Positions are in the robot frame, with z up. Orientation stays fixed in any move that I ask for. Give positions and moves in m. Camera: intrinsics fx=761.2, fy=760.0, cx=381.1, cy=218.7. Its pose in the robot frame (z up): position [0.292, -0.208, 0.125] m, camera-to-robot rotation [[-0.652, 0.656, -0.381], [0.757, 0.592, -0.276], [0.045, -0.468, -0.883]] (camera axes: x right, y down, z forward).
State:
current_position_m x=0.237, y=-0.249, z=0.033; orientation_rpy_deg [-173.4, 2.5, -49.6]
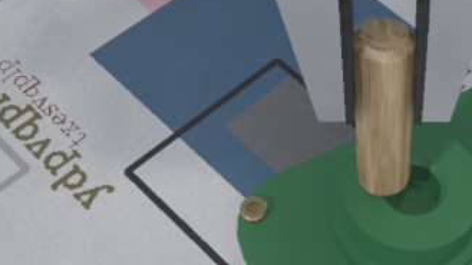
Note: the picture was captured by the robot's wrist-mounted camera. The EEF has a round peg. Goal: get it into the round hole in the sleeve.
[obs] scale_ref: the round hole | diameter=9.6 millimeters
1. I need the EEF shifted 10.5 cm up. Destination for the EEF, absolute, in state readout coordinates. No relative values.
x=0.237, y=-0.249, z=0.138
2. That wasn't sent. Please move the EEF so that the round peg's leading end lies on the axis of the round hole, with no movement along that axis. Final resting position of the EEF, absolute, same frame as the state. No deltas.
x=0.234, y=-0.245, z=0.033
